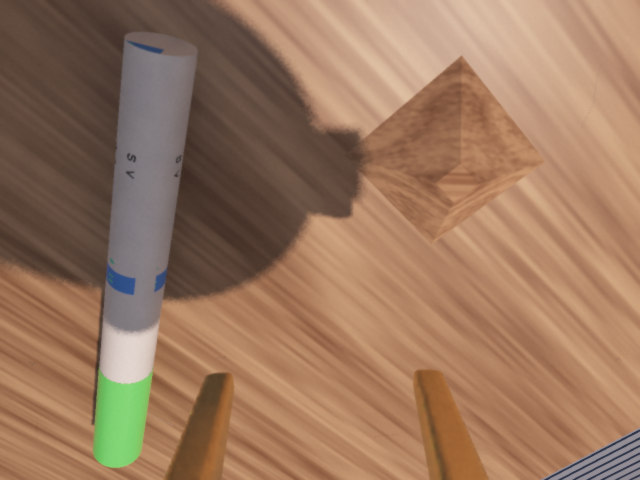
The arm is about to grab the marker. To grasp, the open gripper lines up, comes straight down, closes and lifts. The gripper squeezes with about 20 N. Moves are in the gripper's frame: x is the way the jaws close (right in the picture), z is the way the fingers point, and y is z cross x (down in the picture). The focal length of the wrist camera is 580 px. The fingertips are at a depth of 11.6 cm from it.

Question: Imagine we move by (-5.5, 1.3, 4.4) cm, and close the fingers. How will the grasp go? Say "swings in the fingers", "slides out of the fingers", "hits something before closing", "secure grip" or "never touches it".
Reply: slides out of the fingers
